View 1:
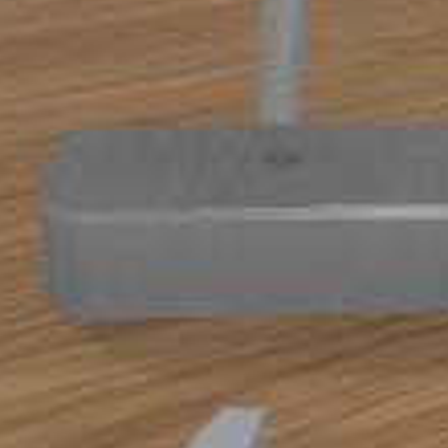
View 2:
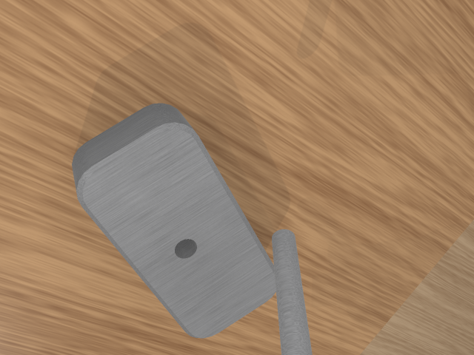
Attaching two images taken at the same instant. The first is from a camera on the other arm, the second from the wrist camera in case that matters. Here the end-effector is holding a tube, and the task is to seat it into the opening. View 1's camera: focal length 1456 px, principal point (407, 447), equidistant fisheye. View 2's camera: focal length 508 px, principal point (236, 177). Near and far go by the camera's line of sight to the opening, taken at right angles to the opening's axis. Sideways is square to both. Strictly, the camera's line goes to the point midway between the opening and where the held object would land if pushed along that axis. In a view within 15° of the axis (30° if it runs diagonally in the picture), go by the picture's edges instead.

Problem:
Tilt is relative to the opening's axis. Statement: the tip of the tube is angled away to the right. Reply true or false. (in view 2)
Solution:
true
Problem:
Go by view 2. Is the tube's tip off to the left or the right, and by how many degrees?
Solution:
The right, 21°
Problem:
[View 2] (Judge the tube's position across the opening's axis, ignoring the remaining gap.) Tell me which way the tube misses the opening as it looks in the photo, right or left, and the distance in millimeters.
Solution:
Right, 35.9 millimeters
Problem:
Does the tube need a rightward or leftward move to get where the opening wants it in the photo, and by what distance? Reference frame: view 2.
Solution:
Leftward, 35.9 mm
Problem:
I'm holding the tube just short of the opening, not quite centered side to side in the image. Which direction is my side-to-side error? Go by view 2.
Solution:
Rightward.
